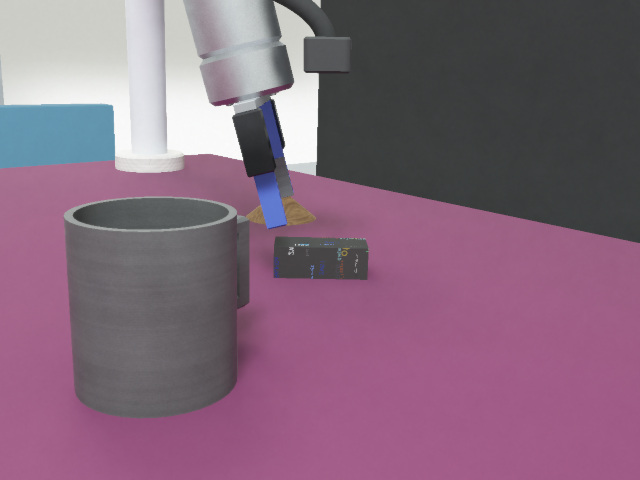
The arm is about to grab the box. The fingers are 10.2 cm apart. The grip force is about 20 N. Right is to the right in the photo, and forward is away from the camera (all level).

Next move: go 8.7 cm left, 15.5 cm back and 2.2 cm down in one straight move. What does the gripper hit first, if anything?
The mug
